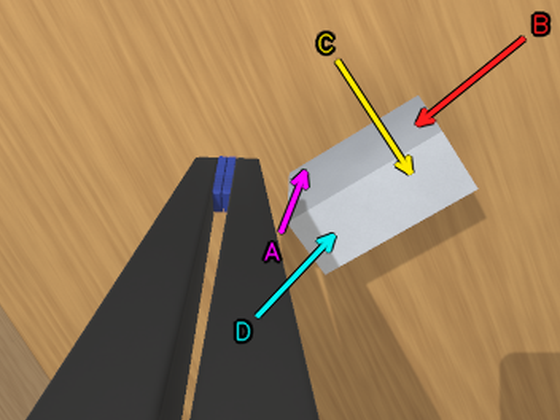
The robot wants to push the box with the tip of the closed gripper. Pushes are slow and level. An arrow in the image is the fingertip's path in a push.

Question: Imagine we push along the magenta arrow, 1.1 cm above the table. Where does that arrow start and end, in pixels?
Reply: From [281, 231] to [304, 172]

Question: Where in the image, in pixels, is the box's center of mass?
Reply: [374, 180]

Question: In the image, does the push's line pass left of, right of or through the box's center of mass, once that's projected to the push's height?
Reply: Left of it

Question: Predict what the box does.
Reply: It slides, and turns clockwise by about 10° (seen from above).
